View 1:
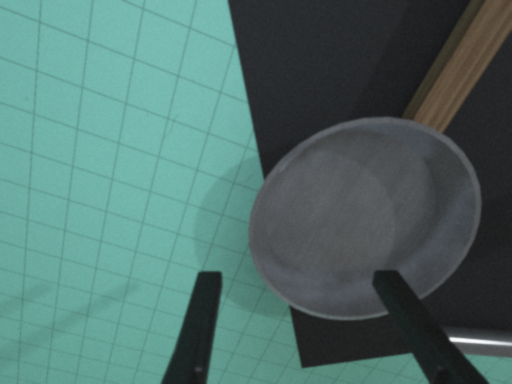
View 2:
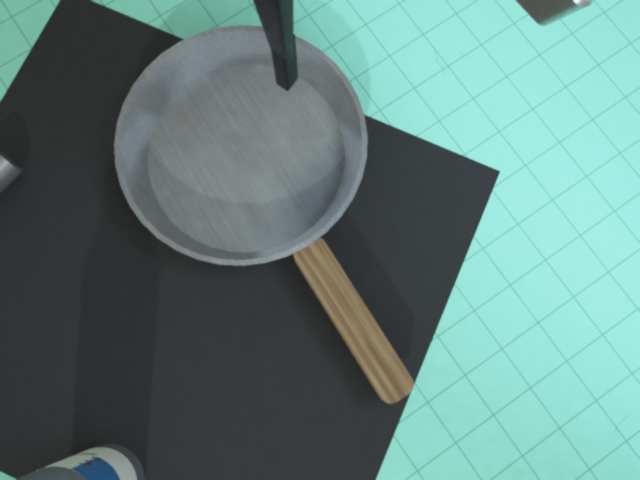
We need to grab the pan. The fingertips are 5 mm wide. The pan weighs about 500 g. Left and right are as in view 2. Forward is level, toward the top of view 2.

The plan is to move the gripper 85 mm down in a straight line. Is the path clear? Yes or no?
Yes
